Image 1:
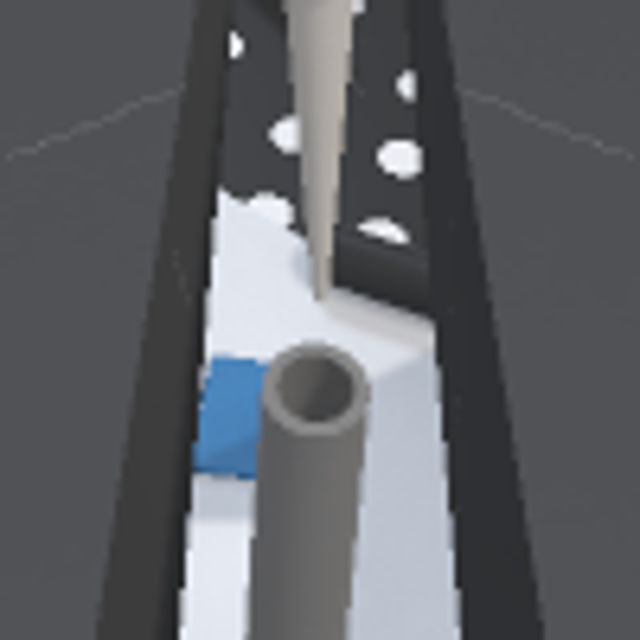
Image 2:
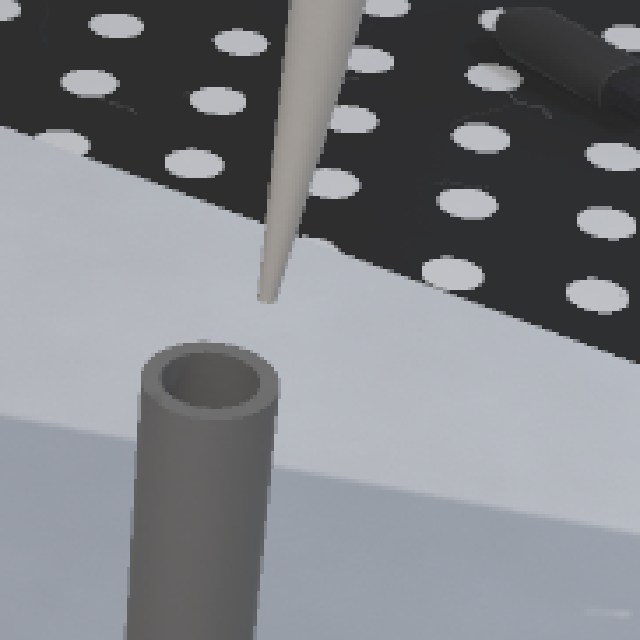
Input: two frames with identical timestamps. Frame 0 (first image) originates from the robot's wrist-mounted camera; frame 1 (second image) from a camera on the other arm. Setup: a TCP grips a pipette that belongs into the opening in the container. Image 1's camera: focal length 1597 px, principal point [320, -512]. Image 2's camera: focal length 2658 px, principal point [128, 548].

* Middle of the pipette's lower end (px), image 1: [320, 297]
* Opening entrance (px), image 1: [315, 388]
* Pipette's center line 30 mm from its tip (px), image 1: [320, 61]
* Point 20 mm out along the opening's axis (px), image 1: [327, 248]
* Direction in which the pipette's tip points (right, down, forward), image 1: [0.00, 0.98, 0.22]
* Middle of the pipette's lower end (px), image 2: [266, 298]
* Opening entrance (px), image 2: [210, 380]
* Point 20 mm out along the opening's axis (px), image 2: [225, 184]
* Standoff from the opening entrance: 8.7 mm
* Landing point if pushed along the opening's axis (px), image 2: [259, 380]
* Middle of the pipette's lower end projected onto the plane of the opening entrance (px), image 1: [315, 356]

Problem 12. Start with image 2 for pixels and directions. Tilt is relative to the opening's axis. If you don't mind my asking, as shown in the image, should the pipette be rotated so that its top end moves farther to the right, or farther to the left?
Its top end should move 6° farther to the left.

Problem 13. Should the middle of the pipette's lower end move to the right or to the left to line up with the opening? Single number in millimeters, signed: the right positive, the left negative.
-4.3

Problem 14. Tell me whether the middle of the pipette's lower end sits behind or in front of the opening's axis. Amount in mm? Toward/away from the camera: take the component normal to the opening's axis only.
Behind, 0.5 mm

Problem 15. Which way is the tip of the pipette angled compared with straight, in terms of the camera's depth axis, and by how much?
Toward the camera, 4°

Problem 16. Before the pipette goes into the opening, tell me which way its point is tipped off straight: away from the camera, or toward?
Toward
